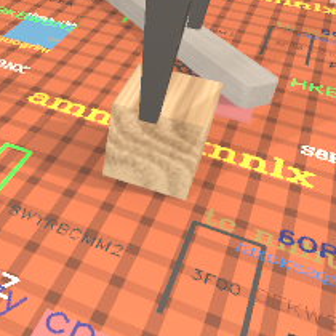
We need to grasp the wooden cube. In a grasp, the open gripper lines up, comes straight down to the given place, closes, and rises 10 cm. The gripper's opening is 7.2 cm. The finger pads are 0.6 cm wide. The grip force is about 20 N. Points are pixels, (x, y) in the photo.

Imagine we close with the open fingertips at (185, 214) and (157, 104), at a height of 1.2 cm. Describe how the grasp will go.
It's held firmly, and lifts cleanly.
